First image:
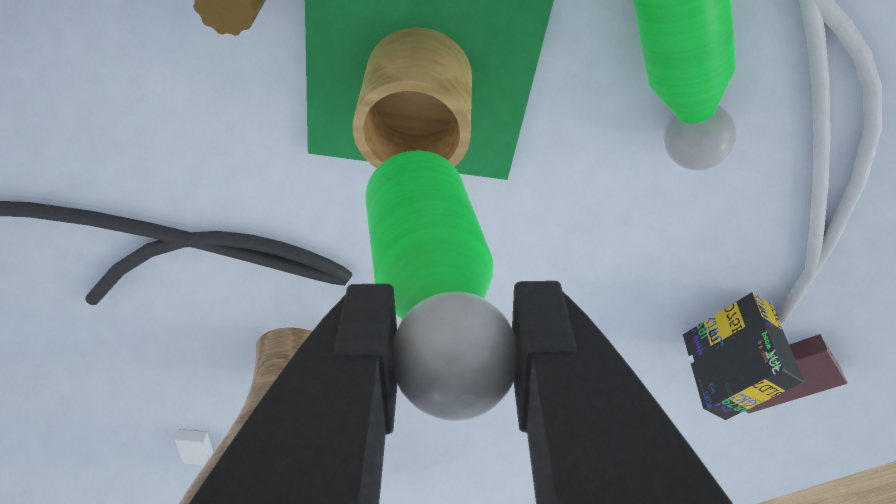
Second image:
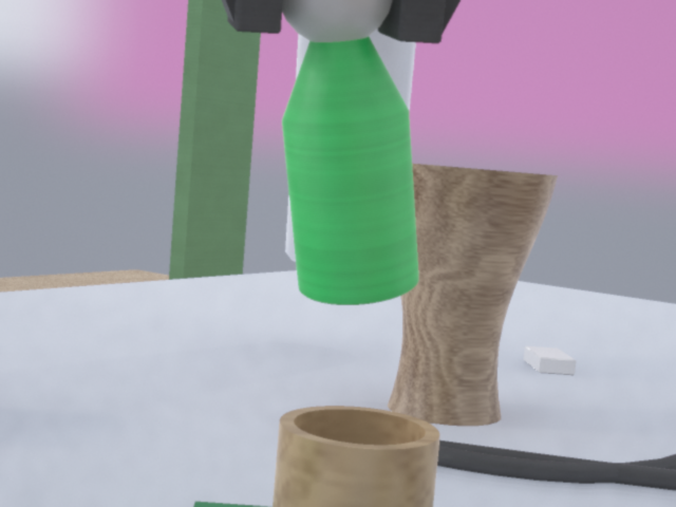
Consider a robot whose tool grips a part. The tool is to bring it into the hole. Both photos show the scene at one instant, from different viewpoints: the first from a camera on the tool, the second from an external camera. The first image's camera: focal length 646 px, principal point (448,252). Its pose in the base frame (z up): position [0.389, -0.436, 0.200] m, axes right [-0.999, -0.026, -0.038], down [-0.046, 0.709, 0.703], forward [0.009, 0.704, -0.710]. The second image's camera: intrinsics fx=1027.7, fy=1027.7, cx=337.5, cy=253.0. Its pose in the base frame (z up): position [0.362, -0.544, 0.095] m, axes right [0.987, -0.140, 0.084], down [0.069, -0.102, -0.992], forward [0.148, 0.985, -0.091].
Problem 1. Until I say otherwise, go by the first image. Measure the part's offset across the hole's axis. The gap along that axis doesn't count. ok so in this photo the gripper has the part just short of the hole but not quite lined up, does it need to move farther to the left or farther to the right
farther to the left

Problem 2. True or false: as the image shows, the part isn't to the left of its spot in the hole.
True

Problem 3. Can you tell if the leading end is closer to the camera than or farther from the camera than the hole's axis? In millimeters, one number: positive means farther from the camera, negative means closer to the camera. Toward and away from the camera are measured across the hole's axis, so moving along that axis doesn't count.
-3.0
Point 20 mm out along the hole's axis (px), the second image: (367,337)
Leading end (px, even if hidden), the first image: (414,195)
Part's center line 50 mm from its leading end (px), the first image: (444,312)
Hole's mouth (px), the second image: (359,425)
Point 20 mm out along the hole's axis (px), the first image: (406,174)
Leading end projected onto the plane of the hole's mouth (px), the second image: (346,428)

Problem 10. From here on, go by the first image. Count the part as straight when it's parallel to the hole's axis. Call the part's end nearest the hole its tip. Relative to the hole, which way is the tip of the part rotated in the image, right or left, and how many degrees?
Left, 10 degrees
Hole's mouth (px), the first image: (411,133)
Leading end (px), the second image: (358,283)

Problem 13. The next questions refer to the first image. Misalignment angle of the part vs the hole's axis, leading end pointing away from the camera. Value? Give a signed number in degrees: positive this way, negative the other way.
13

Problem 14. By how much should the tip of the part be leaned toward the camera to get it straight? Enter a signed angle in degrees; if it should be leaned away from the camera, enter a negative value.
13°
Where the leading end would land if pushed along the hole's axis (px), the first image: (422,127)
